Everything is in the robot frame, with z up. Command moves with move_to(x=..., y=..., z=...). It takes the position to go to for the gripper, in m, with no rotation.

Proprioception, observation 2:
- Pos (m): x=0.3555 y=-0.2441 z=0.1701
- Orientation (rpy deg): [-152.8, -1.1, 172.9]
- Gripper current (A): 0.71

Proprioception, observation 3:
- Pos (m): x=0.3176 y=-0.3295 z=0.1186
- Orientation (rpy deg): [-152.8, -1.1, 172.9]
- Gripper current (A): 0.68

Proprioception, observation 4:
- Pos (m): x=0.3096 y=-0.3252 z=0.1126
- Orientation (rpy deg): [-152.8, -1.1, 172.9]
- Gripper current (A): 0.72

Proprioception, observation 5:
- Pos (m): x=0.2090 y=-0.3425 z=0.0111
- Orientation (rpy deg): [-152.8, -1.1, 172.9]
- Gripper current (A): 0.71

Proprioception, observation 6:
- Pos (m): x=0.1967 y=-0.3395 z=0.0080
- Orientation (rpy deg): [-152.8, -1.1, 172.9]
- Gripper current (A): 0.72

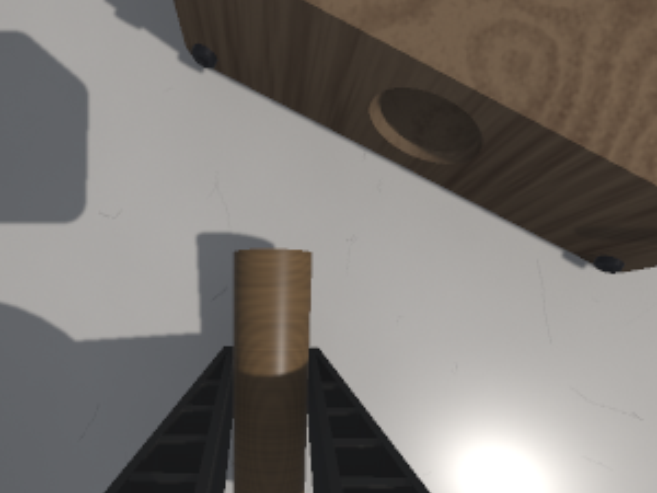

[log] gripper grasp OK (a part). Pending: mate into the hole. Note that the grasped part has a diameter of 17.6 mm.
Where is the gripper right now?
x=0.1967 y=-0.3395 z=0.0080

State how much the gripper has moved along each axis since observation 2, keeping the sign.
x=-0.1588 y=-0.0954 z=-0.1621
